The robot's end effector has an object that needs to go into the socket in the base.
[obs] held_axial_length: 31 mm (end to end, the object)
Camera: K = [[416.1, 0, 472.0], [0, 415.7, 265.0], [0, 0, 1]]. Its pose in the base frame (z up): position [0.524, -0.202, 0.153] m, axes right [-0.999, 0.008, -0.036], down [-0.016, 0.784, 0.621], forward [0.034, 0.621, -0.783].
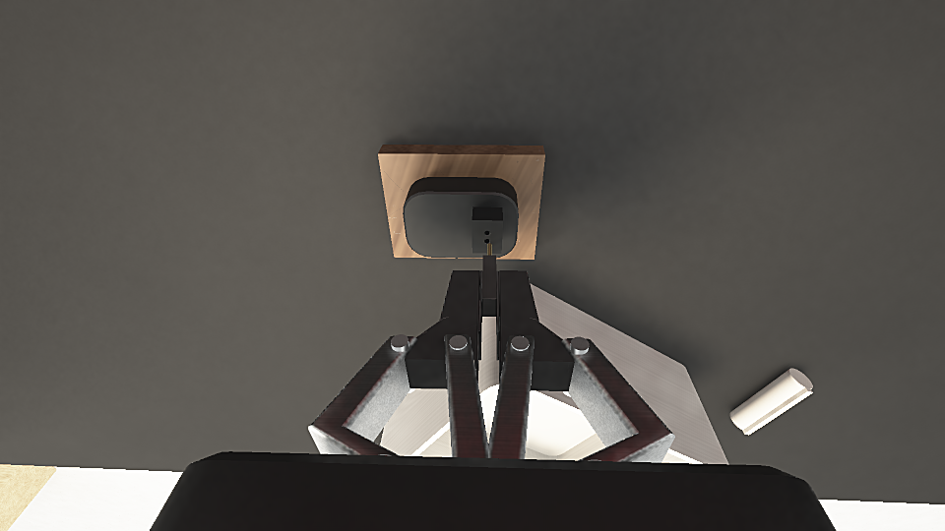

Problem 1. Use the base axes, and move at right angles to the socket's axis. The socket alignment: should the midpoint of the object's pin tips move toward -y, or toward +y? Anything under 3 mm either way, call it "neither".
-y
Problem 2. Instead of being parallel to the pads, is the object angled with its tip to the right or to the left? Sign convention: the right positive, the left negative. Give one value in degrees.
0
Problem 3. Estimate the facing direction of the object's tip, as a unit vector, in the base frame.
[0.00, 0.00, -1.00]
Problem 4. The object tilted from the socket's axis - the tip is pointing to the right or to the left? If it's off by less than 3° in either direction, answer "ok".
ok
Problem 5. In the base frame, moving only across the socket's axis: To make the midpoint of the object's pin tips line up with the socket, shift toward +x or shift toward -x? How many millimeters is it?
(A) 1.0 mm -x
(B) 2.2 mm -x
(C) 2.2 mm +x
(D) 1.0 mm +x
D
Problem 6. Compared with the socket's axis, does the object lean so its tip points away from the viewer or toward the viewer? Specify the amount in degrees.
0°
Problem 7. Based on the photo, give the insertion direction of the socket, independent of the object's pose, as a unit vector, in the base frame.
[0.00, 0.00, -1.00]
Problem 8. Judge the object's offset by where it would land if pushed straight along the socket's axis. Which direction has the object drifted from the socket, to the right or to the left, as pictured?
It has drifted to the right.
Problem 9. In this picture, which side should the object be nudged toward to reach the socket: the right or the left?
It should be nudged toward the left.
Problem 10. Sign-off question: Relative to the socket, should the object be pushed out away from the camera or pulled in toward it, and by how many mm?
In toward the camera, 4.8 mm
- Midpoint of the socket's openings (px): (487, 237)
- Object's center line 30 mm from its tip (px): (489, 306)
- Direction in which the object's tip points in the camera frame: [0.04, -0.62, 0.78]
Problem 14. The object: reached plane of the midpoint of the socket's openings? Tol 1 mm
Yes
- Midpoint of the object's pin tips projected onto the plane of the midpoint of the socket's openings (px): (489, 248)
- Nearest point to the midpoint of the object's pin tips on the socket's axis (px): (487, 237)
